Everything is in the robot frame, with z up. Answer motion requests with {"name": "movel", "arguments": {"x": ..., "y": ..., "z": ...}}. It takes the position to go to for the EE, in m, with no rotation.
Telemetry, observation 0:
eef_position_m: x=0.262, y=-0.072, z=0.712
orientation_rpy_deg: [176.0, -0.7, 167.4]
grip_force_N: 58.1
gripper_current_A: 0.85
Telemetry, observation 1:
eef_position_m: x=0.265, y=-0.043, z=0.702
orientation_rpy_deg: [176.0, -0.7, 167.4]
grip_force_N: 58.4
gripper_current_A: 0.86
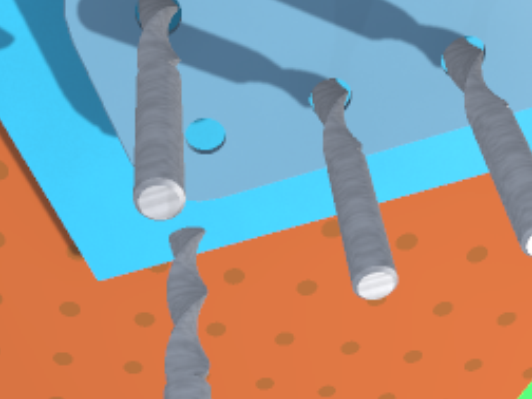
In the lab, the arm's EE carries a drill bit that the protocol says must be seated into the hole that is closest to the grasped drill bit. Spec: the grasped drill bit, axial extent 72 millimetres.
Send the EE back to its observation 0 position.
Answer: {"name": "movel", "arguments": {"x": 0.262, "y": -0.072, "z": 0.712}}

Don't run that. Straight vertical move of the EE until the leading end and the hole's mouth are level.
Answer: {"name": "movel", "arguments": {"x": 0.265, "y": -0.043, "z": 0.675}}
